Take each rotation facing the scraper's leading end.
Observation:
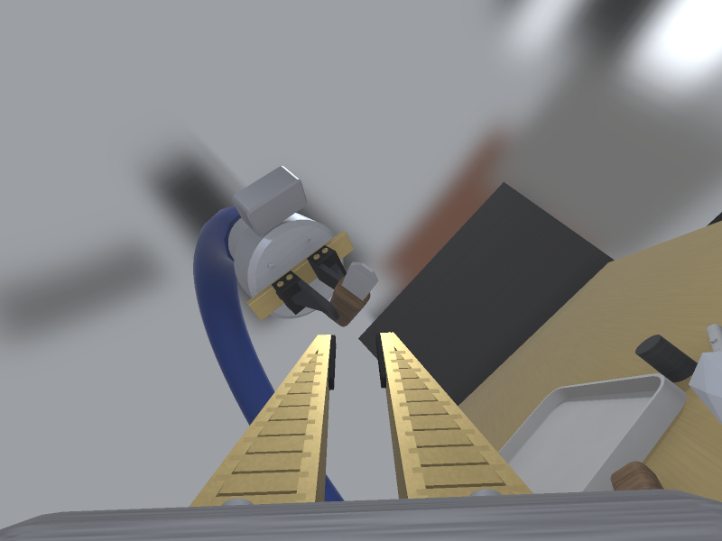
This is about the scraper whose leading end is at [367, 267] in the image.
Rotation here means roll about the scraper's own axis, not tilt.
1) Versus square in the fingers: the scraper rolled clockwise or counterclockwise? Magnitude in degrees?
Counterclockwise, 13 degrees
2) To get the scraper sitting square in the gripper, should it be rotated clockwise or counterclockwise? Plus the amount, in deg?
Clockwise, 13 degrees
